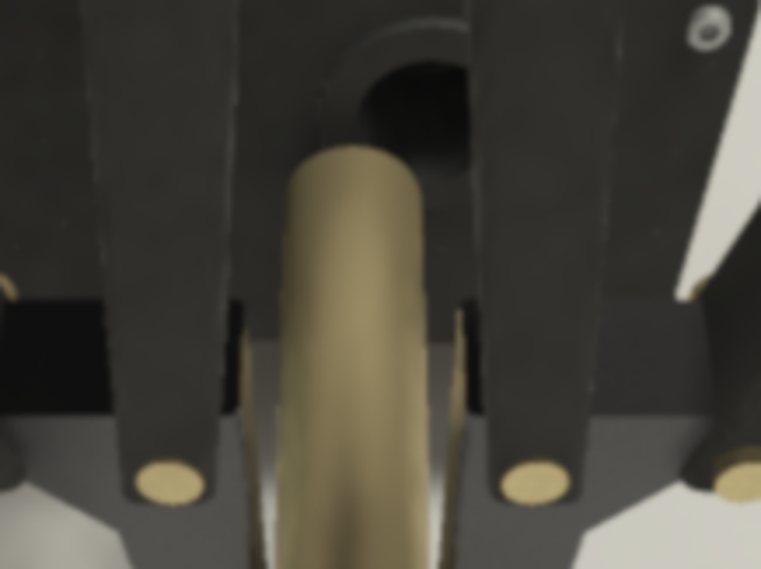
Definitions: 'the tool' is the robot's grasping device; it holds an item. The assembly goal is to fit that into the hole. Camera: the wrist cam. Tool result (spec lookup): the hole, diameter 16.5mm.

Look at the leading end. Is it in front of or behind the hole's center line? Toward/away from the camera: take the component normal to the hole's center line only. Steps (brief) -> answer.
Leading end at [352, 203], hole at [428, 124]
Gap along the axis ≈ 3.9 mm
Pushed straight in, it lands at [352, 179]
Its miss has a component of 53.1 px away from the viewer
Scale that way ≈ 7.18 px/mm
Offset = 53.1 / 7.18 = 7.4 mm
Answer: Behind
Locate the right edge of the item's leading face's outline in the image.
[420, 201]
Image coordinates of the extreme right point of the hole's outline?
[501, 121]
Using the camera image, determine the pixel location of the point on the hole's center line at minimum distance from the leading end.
[429, 148]
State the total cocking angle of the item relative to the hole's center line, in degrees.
0
